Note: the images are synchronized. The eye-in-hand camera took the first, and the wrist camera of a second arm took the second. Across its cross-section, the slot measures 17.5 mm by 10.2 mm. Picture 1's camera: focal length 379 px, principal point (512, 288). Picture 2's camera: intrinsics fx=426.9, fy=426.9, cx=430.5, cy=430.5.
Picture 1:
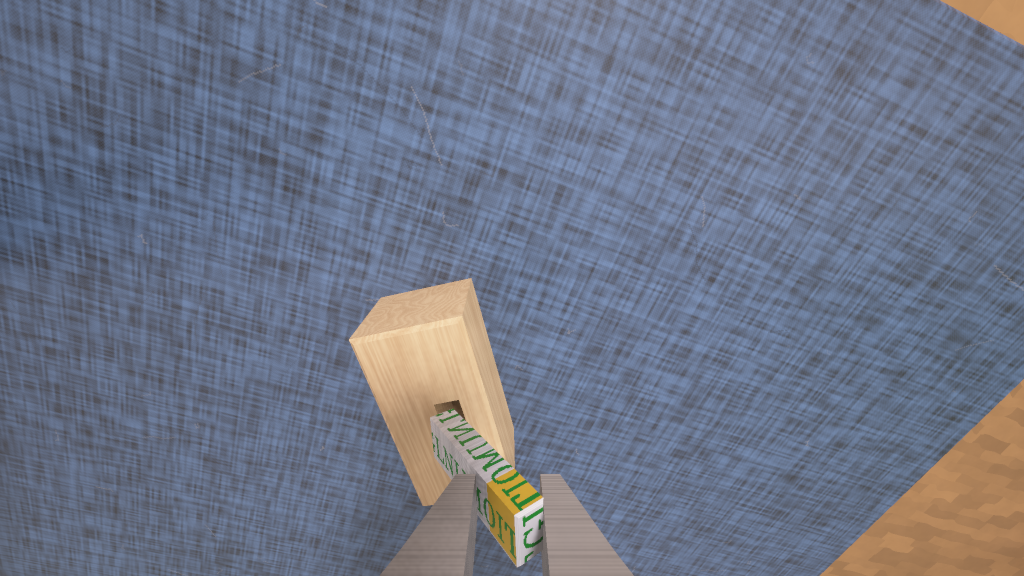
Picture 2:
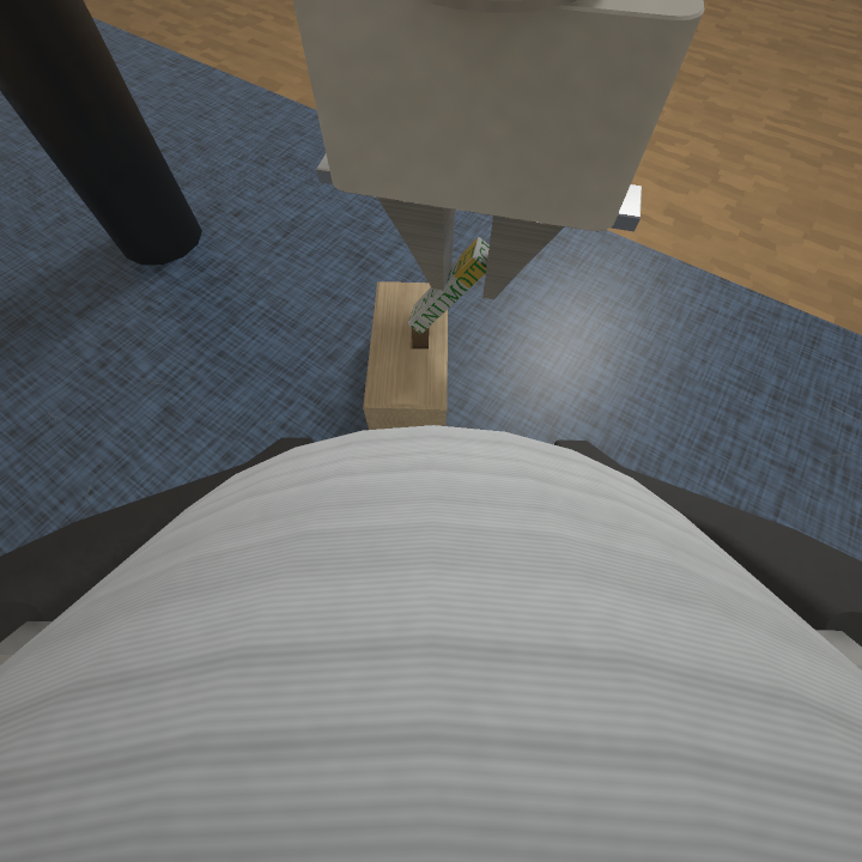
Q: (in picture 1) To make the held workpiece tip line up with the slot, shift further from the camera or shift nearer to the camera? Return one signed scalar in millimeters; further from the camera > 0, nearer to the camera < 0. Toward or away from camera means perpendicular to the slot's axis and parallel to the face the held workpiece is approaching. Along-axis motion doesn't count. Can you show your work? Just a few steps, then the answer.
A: Picture 1: tip at (442, 431), slot at (452, 419)
Picture 2: tip at (416, 320), slot at (419, 336)
Let g be the gap along the axis, d the offset away from picture 1's camera, and s the offset to the right in picture 1
s ≈ -2.8 mm
In picture 1 it looks 4.7 mm out along the axis: 0.67 g + 0.74 d + 0.01 s = 4.7
In picture 2 it looks 8.8 mm out along the axis: 0.64 g - 0.68 d - 0.37 s = 8.8
Solving: g = 9.6 mm, d = -2.3 mm
Answer: 2.3
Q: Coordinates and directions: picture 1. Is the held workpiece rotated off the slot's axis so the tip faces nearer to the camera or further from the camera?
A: further
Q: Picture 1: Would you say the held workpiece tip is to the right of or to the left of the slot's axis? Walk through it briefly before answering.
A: Tip at (442, 431), slot at (452, 419)
Gap along the axis ≈ 9.7 mm
Pushed straight in, it lands at (446, 413)
Its miss has a component of 6.9 px to the left
Scale that way ≈ 2.51 px/mm
Offset = 6.9 / 2.51 = 2.7 mm
Answer: left
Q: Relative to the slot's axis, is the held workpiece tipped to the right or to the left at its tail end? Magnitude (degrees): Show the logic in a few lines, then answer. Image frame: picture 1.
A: Tip at (442, 431)
50 mm back along its center line: (520, 521)
If it were straight, that would be at (412, 575)
The difference has a component of 97.9 px to the right
At about 3.81 px/mm, that's 97.9 / 3.81 = 25.7 mm
Its tail end leans asin(25.7 / 50) = 31° that way, so its tip points to the left
Answer: 31° right
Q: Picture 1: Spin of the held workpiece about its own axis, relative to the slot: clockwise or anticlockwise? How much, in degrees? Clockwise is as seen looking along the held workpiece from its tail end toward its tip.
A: 13° clockwise
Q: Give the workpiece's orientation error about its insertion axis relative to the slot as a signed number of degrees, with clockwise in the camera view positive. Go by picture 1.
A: 13°
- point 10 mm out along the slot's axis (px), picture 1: (449, 438)
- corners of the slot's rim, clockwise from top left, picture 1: (433, 404), (458, 399), (470, 433), (446, 438)
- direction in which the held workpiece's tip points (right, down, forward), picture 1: [-0.57, -0.18, 0.80]
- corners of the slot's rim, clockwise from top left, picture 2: (411, 324), (429, 324), (428, 349), (409, 348)
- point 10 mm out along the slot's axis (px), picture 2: (419, 324)
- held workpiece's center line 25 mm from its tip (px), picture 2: (444, 292)
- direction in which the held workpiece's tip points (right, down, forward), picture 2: [-0.58, 0.37, 0.73]
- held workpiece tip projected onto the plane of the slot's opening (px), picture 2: (417, 331)
